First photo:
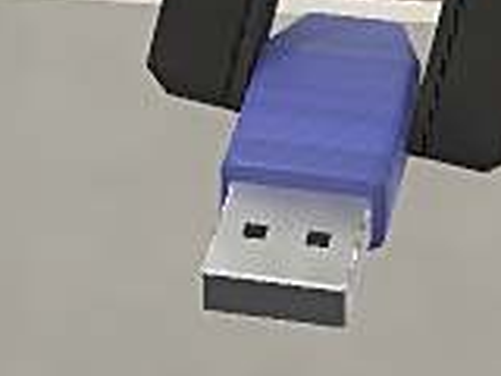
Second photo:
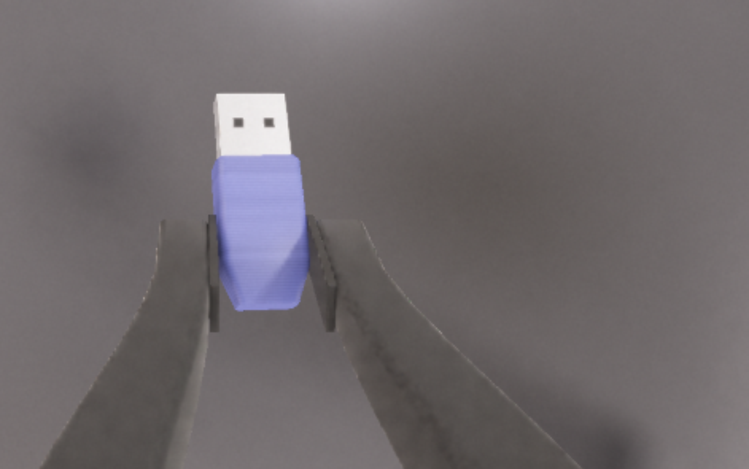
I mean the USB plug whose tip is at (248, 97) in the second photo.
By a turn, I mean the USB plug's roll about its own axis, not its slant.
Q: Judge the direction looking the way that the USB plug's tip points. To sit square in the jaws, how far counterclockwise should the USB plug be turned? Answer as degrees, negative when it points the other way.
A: 7

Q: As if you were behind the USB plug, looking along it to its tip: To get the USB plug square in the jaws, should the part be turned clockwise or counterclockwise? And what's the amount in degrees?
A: Counterclockwise, 7°

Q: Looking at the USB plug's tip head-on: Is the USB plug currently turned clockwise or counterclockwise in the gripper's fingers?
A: Counterclockwise
